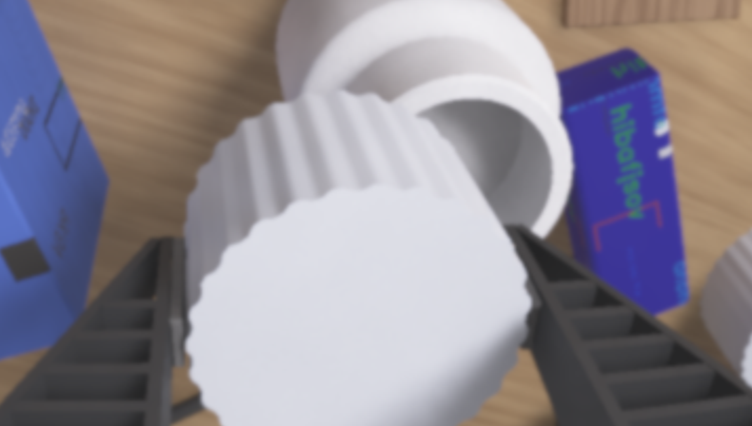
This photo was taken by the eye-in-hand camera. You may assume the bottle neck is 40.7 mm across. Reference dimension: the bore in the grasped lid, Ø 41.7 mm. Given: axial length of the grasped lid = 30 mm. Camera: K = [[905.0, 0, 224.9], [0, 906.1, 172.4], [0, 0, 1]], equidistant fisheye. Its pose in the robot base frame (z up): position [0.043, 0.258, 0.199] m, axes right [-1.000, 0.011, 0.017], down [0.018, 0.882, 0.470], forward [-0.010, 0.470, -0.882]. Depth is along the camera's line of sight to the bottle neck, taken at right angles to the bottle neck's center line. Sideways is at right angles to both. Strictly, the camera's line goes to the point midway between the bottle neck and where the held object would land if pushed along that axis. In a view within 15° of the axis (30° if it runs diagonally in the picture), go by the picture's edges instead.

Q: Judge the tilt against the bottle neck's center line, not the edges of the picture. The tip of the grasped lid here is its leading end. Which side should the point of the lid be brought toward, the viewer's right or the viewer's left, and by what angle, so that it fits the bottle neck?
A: The viewer's right, 2.0°
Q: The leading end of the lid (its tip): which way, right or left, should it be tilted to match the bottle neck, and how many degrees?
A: Right, 2.0°
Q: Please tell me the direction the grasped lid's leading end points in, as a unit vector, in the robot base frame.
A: [0.03, 0.03, -1.00]
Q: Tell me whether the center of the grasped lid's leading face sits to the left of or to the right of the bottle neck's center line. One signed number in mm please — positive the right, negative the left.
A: -22.3
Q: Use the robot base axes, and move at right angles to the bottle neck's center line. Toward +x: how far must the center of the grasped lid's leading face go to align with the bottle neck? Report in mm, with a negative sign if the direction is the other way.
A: -23.6
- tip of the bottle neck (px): (461, 188)
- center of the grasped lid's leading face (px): (329, 225)
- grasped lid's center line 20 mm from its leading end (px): (350, 297)
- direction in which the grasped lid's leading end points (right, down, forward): [-0.04, -0.44, 0.89]
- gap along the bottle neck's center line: 9.1 mm
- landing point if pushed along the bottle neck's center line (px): (323, 197)
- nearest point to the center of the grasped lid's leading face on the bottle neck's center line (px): (474, 216)
